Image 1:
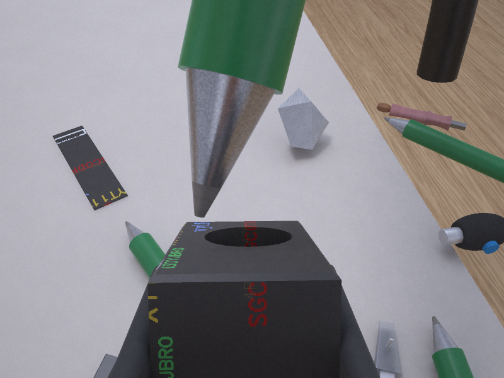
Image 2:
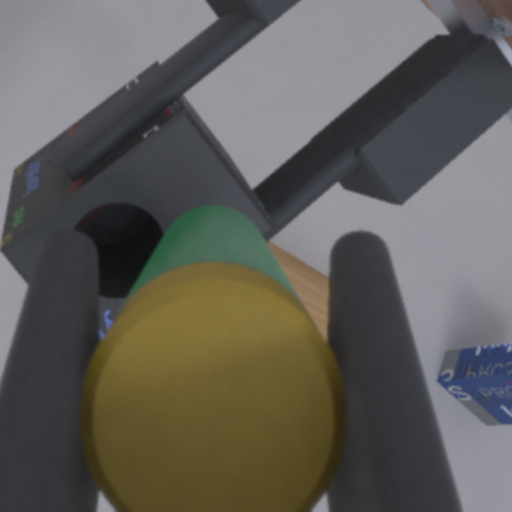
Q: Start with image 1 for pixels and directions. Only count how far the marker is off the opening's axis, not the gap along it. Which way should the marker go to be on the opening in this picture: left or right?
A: right
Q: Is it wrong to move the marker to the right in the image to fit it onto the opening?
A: No
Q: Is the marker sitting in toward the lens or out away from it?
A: in
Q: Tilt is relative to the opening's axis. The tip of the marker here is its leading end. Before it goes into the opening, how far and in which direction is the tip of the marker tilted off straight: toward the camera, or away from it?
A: 2° away from the camera
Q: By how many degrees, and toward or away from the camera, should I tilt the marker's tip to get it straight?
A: 2 degrees, toward the camera.
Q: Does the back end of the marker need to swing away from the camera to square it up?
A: Yes
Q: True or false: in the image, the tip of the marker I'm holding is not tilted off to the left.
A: False
